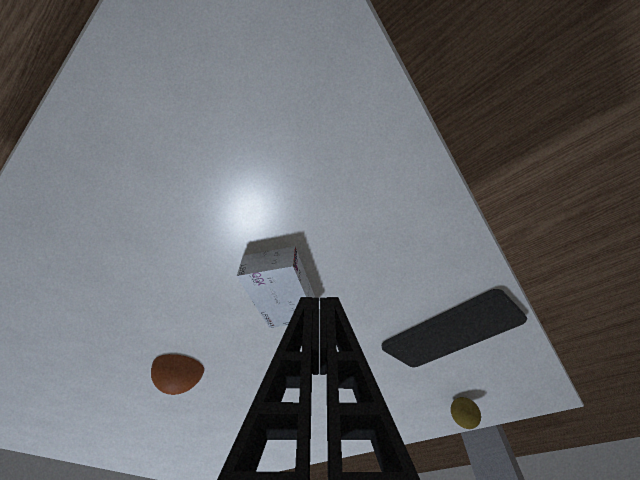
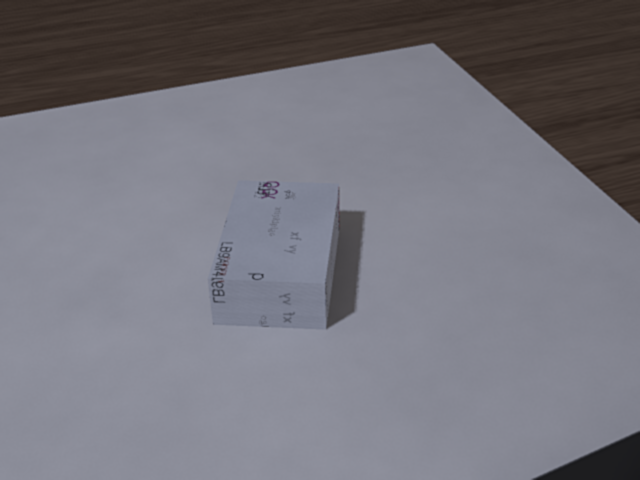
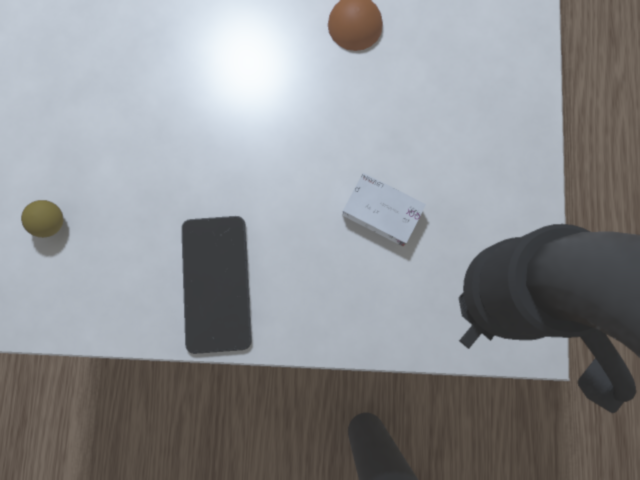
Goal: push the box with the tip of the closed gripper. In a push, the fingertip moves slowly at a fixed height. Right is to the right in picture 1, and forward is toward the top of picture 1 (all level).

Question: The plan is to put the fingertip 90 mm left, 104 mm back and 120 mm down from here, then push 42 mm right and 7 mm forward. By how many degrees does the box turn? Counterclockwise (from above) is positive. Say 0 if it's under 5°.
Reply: -32
